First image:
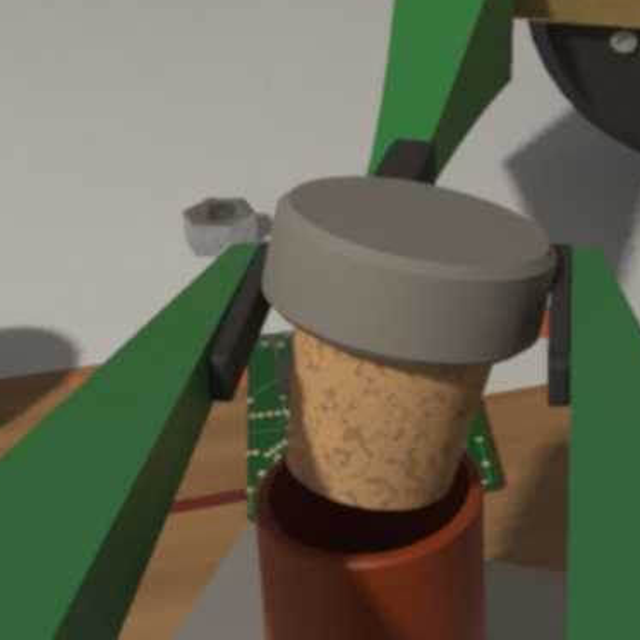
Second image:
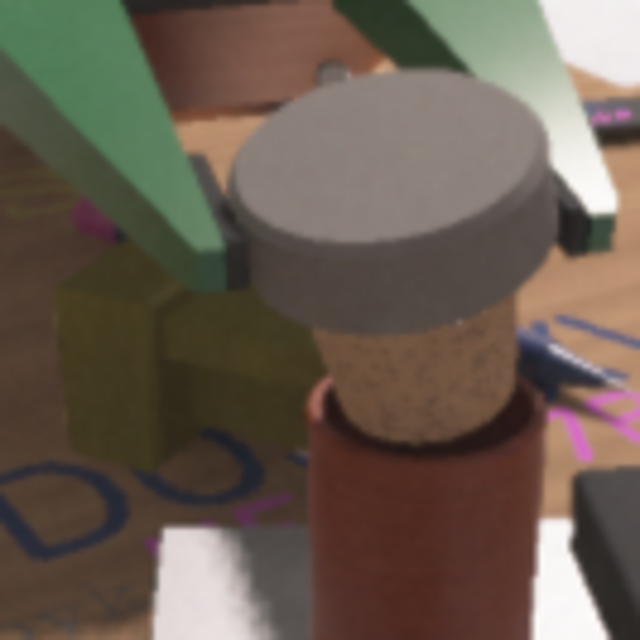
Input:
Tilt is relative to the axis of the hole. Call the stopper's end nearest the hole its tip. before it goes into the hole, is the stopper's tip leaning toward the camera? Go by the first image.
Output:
yes
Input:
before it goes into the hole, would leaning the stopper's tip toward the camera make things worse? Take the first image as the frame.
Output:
yes
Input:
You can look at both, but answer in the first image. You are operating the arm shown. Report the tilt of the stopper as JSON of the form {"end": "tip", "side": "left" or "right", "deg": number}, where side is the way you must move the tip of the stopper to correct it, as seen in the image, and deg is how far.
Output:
{"end": "tip", "side": "right", "deg": 13.4}
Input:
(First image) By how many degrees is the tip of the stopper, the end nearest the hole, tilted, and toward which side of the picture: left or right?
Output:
13.4° to the left
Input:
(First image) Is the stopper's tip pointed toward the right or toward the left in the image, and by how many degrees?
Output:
Toward the left, 13.4°
